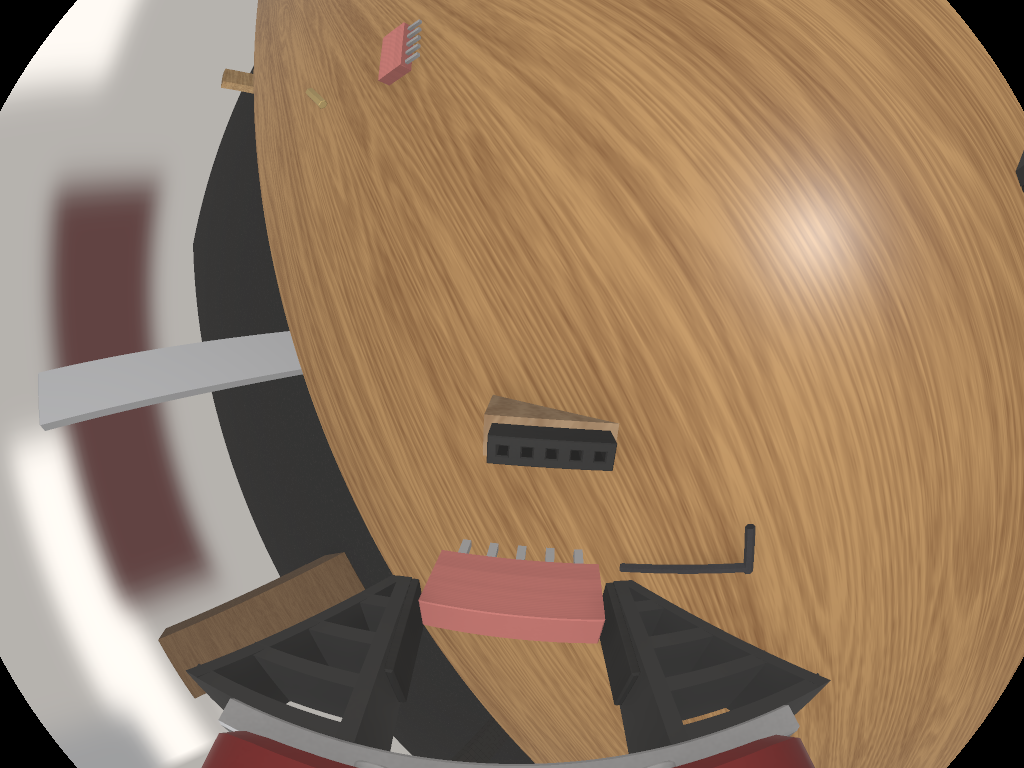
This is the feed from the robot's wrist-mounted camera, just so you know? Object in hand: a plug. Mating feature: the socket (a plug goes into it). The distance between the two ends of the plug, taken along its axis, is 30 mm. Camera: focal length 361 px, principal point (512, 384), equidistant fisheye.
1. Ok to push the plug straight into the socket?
No. Tilt the plug's back end 3 degrees right, pivoting on its leading end. Shift the plug 8.9 mm right and 19.2 mm toward the camera. Then push it straight in.
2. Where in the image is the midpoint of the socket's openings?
(551, 454)
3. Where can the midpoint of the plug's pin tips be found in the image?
(522, 548)
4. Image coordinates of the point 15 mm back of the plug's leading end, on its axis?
(516, 584)
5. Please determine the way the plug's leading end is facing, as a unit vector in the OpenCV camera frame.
[0.12, -0.22, 0.97]
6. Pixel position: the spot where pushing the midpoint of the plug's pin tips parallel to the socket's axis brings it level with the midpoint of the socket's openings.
(525, 505)
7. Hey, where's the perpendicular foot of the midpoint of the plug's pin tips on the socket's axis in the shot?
(555, 492)
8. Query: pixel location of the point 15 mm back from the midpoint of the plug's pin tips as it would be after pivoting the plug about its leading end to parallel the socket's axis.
(519, 585)
